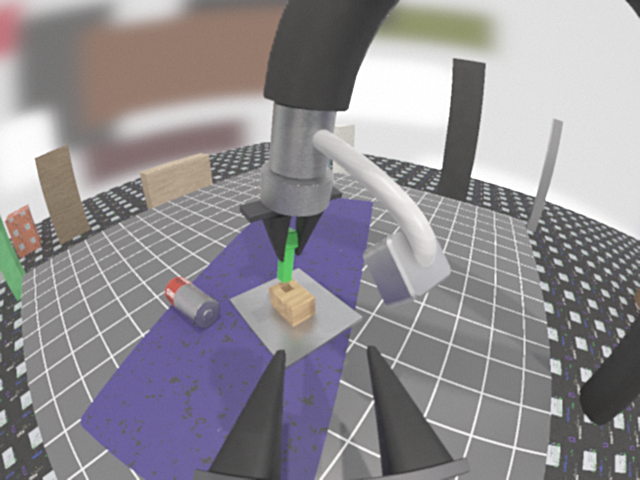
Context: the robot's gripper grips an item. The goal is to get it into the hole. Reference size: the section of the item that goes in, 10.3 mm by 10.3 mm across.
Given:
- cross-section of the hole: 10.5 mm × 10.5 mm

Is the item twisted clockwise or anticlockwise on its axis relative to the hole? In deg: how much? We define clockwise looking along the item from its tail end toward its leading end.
Unclear from this view: somewhere between 24.0° clockwise and 11.0° anticlockwise. A closer look or another angle would help.

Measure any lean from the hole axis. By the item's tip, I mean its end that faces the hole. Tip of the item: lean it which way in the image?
Right

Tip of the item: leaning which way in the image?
Left

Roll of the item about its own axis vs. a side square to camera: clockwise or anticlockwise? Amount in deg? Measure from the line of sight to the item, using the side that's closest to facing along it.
Hard to tell from this view: probably between 27.0° anticlockwise and 63.0° anticlockwise. I'd look again from closer, or from another side.

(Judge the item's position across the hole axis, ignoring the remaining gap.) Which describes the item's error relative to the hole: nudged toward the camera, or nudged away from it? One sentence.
It's nudged away from the camera.

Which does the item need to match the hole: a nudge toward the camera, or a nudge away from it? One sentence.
It needs a nudge toward the camera.

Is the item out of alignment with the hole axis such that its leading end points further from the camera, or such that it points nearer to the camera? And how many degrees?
11.1° nearer

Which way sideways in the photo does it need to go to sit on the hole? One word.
right
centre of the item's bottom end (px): (284, 280)
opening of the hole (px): (287, 288)
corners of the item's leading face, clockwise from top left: (277, 278), (285, 276), (291, 281), (282, 283)
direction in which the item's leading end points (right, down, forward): [-0.11, 0.94, 0.31]
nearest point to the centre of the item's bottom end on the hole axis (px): (286, 282)
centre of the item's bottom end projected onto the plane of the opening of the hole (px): (284, 286)
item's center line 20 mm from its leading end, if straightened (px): (283, 263)
